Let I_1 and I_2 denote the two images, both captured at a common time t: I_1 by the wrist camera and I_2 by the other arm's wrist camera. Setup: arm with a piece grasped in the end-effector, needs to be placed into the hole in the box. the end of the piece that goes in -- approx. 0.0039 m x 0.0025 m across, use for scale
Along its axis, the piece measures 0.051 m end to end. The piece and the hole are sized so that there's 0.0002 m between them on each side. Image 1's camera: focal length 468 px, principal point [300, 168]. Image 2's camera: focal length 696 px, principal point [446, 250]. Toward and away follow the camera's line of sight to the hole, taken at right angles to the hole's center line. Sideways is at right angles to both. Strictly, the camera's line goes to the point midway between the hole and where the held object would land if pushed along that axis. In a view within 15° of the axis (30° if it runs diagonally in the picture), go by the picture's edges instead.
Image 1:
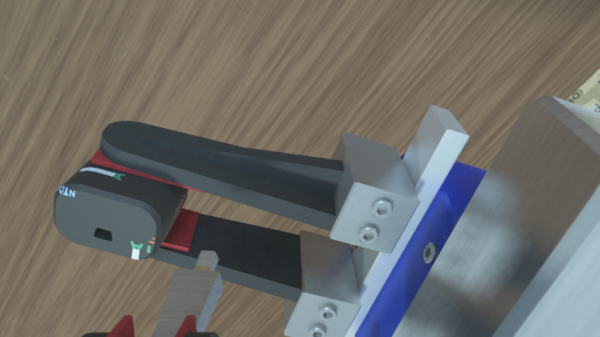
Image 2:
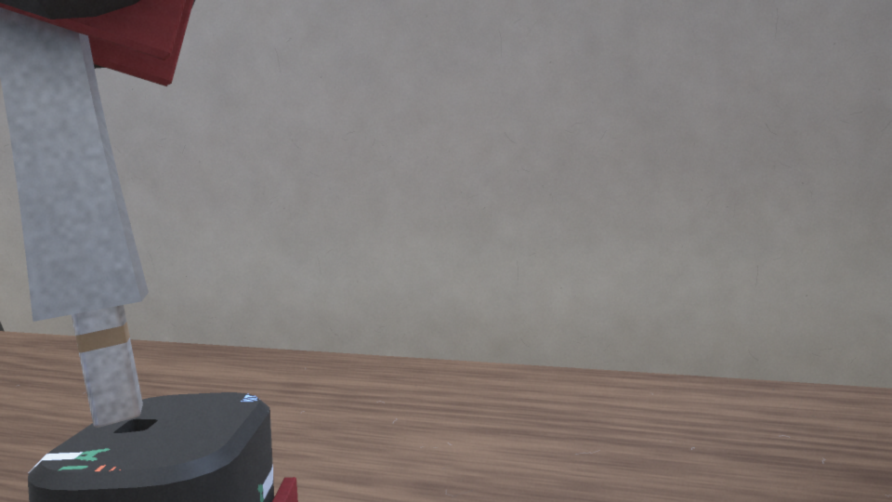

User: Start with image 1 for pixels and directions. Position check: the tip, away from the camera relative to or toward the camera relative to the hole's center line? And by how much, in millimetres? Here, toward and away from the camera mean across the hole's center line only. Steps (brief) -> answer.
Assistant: Image 1: tip at [209, 254], hole at [103, 234]
Image 2: tip at [119, 415], hole at [137, 425]
Let g be the gap along the axis, d the offset away from image 1's camera, and s the offset to the right in image 1
s ≈ 21.7 mm
In image 1 it looks -7.8 mm out along the axis: 0.7 g + 0.71 d - 0.09 s = -7.8
In image 2 it looks 0.7 mm out along the axis: 0.96 g + 0.17 d - 0.21 s = 0.7
Solving: g = 8.4 mm, d = -16.5 mm
Answer: Toward, 16.5 mm

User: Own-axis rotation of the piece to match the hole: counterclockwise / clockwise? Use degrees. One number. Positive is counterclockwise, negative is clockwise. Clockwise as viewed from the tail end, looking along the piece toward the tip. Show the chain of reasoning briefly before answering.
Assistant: Across its tip, its midline runs from [200, 254] to [218, 255]
Matched to the hole, that would run from [200, 252] to [218, 257]
So it's rolled about 19° counterclockwise
Answer: -19

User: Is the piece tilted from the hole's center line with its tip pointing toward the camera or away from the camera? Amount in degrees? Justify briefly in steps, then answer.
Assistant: Tip at [209, 254]
10 mm back along its center line: [194, 292]
If it were straight, that would be at [195, 288]
The difference has a component of 5.1 px away from the camera
At about 3.99 px/mm, that's 5.1 / 3.99 = 1.3 mm
Its tail end leans asin(1.3 / 10) = 7° that way, so its tip points toward the camera
Answer: Toward, 7 degrees

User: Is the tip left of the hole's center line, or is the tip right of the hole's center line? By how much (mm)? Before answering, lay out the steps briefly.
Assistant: Tip at [209, 254], hole at [103, 234]
Gap along the axis ≈ 8.2 mm
Pushed straight in, it lands at [218, 231]
Its miss has a component of 97.9 px right
Scale that way ≈ 4.51 px/mm
Offset = 97.9 / 4.51 = 21.7 mm
Answer: Right, 21.7 mm
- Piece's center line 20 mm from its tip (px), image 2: [53, 78]
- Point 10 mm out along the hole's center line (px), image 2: [130, 322]
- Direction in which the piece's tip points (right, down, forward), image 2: [0.16, 0.98, 0.06]
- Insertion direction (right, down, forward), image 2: [0.03, 1.00, 0.06]

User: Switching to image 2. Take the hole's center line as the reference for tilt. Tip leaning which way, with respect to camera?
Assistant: Toward the camera.

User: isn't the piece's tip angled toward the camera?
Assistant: yes

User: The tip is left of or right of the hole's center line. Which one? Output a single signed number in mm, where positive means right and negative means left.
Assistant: -1.1

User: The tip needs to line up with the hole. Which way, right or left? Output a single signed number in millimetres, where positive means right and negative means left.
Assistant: 1.1
